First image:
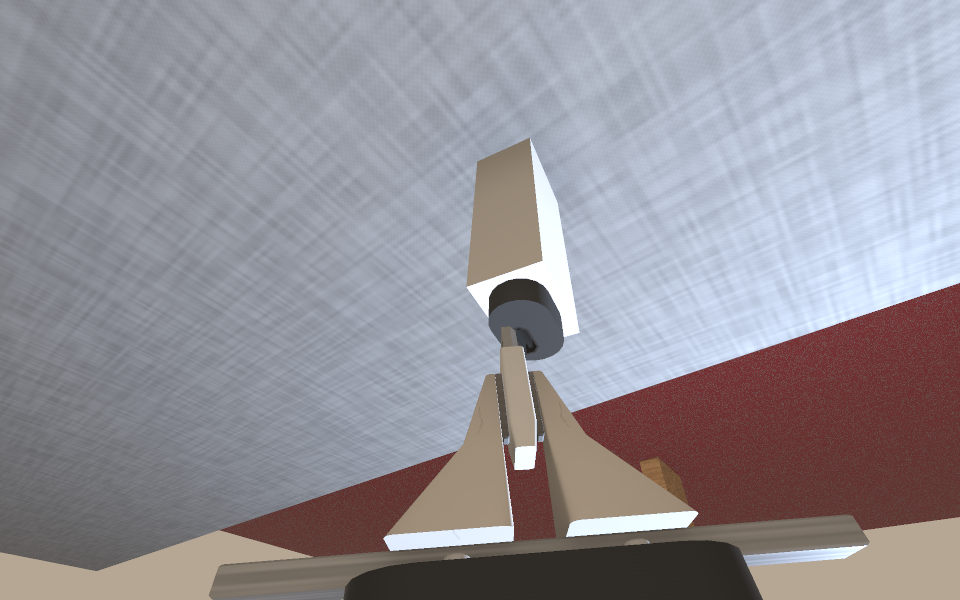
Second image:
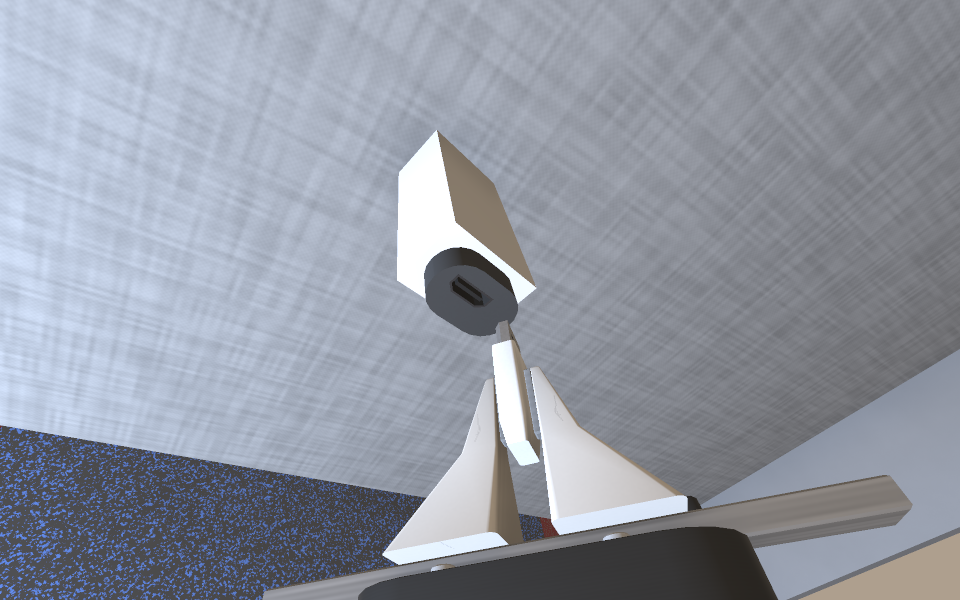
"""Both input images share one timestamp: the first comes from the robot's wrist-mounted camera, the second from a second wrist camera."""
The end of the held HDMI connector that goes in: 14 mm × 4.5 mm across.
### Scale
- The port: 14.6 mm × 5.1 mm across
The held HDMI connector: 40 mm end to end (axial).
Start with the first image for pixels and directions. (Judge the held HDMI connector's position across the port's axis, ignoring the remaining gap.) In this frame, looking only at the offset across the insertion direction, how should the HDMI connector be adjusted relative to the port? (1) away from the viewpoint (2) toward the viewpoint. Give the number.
1

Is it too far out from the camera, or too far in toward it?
Too far in toward the camera, 13.2 mm.

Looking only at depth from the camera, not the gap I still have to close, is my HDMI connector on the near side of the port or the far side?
It's on the near side.

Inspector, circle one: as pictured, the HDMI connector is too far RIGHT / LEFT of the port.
Left

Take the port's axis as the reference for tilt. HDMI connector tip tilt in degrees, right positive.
-6

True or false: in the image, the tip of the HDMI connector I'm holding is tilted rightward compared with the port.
False

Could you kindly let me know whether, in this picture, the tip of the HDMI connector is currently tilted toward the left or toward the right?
The tip is tilted toward the left.

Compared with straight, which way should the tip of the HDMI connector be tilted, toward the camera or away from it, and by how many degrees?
Toward the camera, 2°

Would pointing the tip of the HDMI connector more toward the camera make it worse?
No

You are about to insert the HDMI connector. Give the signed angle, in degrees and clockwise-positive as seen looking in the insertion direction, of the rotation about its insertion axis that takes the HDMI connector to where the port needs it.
-25°

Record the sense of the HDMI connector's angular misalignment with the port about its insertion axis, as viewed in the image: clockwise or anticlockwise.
clockwise

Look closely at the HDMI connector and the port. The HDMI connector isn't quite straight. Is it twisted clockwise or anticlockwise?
clockwise
